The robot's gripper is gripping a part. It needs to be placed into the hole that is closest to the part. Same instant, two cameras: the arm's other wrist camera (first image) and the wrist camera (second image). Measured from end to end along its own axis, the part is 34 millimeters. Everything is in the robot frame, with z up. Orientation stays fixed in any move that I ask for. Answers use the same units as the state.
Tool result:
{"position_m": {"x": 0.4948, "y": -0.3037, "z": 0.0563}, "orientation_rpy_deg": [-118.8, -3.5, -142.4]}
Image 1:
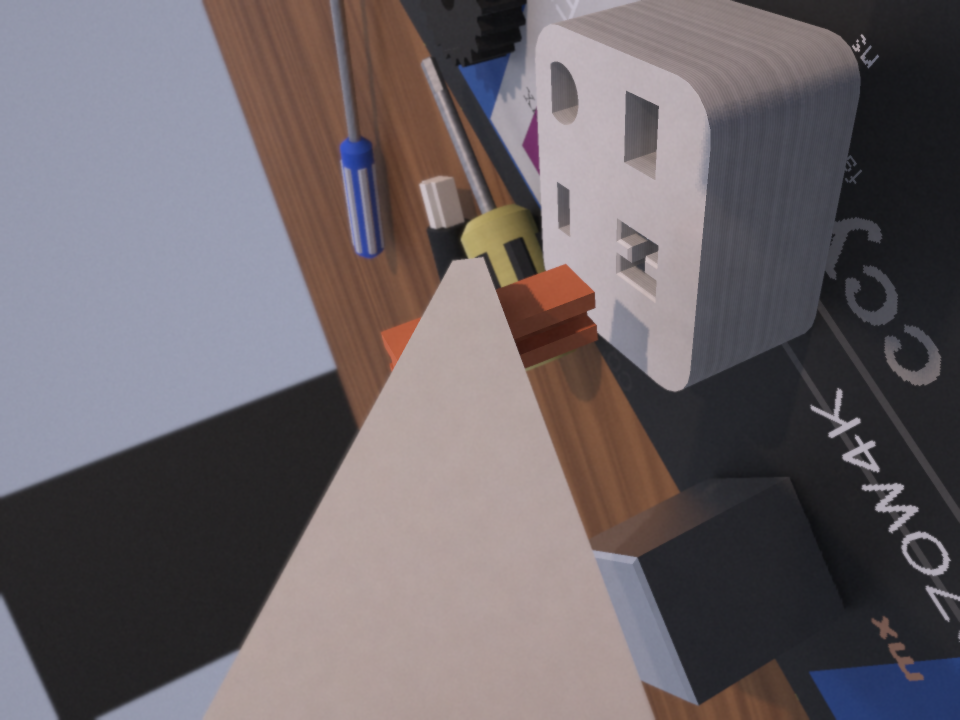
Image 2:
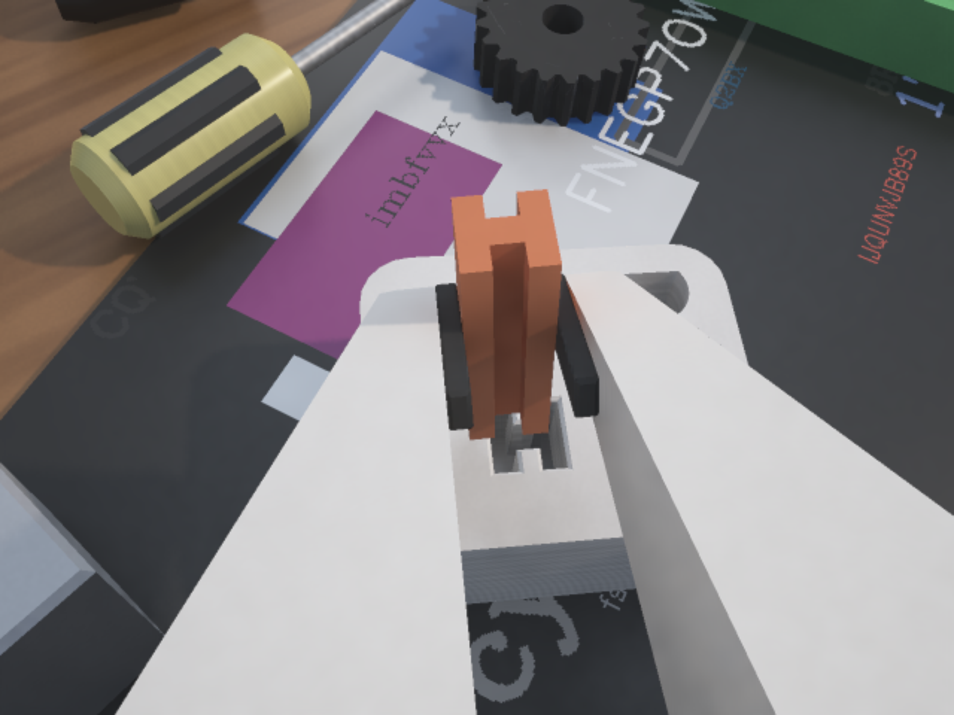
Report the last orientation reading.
[-118.8, -3.5, -142.4]

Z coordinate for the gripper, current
0.0563 m

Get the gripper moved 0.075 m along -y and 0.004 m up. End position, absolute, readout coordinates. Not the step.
{"x": 0.4948, "y": -0.3787, "z": 0.0603}
